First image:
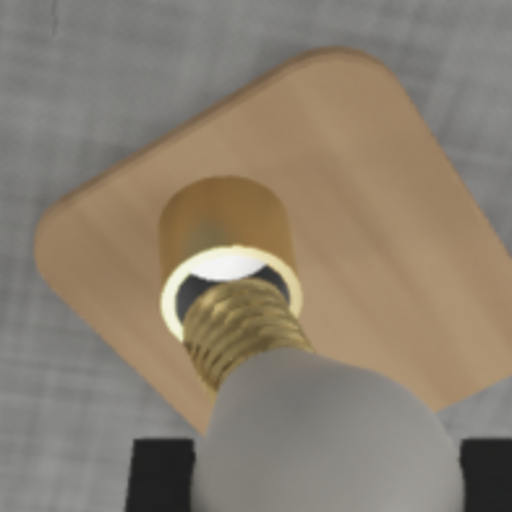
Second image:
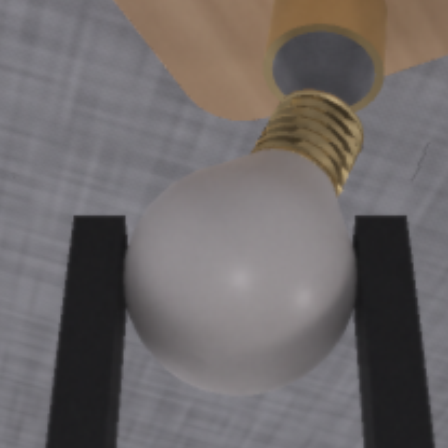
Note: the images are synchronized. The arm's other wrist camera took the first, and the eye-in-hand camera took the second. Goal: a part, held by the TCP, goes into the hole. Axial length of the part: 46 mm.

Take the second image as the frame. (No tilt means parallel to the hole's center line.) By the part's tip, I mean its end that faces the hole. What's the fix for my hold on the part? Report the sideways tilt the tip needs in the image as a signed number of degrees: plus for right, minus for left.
-14.6°
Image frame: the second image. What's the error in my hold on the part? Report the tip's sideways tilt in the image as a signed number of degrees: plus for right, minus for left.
14.6°
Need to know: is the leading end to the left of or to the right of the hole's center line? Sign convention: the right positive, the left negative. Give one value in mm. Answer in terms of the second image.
0
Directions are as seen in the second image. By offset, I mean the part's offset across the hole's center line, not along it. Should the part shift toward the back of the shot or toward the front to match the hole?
Toward the front
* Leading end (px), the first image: (233, 320)
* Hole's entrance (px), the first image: (232, 303)
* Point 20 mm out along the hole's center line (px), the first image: (245, 412)
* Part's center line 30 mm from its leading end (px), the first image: (322, 490)
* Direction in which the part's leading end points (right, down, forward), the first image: [-0.37, -0.70, 0.61]
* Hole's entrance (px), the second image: (323, 72)
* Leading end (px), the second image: (320, 124)
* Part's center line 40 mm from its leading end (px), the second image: (214, 327)
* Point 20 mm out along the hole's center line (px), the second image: (313, 165)
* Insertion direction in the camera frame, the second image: [0.12, -0.75, 0.65]
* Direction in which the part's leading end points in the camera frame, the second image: [0.37, -0.70, 0.61]
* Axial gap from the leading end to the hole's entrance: 8 mm
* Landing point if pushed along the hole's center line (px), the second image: (324, 91)
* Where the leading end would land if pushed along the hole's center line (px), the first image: (228, 280)
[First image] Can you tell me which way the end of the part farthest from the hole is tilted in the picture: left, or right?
Right
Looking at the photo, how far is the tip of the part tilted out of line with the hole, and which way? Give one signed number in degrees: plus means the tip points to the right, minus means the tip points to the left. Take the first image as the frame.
-14.6°
